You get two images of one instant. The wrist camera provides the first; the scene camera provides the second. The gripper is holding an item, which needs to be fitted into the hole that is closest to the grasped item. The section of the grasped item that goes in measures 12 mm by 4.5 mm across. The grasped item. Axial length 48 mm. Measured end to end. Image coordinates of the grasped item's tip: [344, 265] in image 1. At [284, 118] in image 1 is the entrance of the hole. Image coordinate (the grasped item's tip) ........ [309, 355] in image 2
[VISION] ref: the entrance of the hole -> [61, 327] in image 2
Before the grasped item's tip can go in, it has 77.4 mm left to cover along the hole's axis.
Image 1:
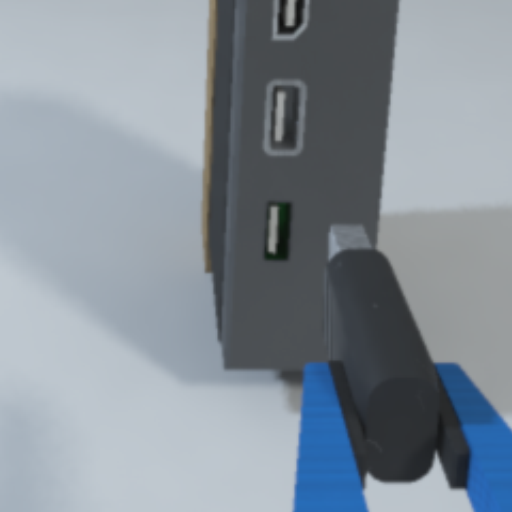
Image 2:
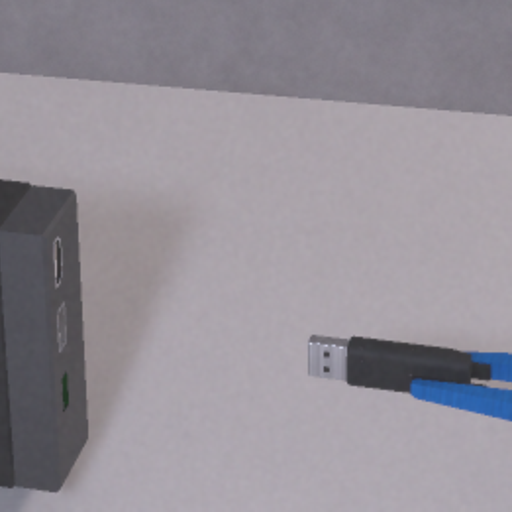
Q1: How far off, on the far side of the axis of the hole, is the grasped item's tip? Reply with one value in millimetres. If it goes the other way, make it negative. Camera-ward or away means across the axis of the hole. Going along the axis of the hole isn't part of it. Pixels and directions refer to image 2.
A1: 1.2
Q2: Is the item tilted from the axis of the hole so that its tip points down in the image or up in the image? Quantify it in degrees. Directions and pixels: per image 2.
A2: 0°
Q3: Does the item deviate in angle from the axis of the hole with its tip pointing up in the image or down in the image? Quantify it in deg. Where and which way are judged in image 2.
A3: 0°
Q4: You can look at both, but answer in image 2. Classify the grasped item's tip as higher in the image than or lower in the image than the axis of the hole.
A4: higher
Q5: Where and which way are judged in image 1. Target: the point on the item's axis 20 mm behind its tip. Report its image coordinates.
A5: [364, 324]
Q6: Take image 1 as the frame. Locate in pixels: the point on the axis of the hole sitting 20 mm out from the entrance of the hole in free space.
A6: [294, 148]
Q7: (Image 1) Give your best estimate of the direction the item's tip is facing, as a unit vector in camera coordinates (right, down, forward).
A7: [0.00, -0.40, 0.92]
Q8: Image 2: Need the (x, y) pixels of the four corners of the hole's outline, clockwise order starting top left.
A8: [63, 304], [65, 340], [59, 349], [57, 313]
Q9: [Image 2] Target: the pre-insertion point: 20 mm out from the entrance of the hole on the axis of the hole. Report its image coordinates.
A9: [123, 335]
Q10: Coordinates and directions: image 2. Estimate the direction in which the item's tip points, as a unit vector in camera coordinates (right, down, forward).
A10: [-0.97, -0.09, 0.24]
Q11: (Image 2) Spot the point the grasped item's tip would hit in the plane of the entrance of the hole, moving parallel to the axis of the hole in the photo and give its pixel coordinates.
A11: [63, 323]
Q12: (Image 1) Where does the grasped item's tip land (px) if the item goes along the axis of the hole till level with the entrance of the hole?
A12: [293, 116]
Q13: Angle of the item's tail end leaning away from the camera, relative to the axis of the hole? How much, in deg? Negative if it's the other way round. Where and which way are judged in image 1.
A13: 0
